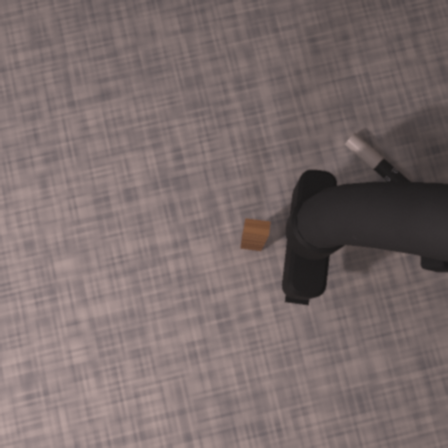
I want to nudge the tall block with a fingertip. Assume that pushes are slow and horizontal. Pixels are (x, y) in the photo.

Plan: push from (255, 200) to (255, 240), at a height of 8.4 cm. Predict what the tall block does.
It starts to tip over.
